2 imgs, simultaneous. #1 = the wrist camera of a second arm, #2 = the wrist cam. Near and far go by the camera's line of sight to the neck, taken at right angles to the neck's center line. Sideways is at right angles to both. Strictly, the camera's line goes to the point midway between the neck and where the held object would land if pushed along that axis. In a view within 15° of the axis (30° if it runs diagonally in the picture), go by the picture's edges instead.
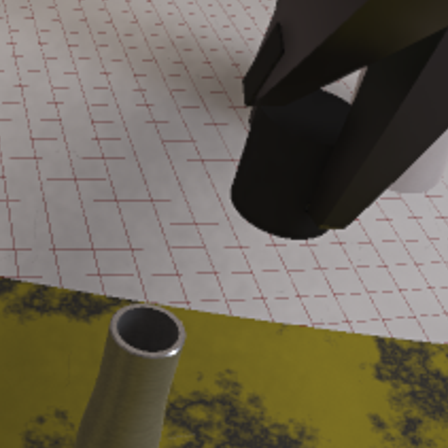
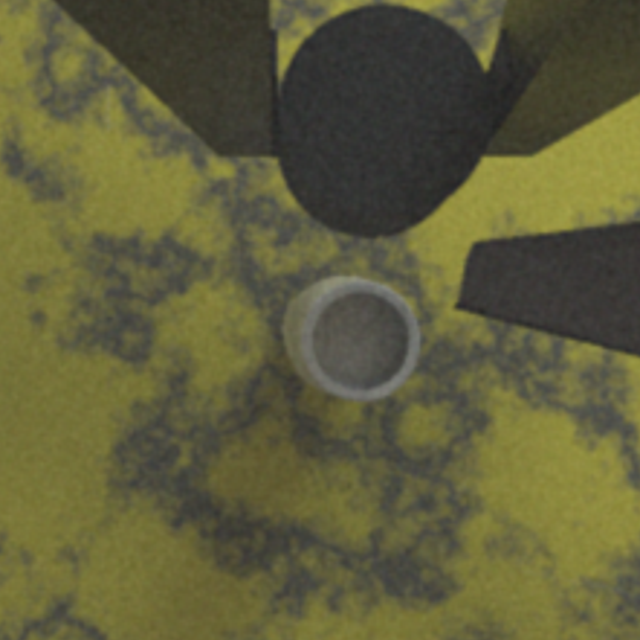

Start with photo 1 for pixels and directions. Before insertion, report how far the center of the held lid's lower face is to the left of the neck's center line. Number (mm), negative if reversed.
-22

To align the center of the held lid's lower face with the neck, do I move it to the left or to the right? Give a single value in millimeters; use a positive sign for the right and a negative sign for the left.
-22

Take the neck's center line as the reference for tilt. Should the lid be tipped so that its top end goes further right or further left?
left

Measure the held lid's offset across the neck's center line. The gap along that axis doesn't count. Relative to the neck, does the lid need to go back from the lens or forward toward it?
Forward toward the lens, 15 mm.

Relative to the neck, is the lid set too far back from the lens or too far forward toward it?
Too far back from the lens, 15 mm.
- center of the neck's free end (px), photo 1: (148, 329)
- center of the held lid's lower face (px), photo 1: (281, 206)
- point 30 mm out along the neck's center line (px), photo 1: (172, 232)
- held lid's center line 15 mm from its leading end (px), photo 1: (301, 151)
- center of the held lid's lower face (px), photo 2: (369, 145)
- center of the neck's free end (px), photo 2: (361, 340)
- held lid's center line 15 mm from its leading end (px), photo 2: (378, 124)
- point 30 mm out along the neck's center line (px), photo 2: (375, 345)
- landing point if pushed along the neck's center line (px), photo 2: (353, 172)
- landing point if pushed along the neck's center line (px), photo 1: (245, 315)

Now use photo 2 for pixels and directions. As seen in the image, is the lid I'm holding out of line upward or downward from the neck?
upward

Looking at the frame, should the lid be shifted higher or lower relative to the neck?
Lower
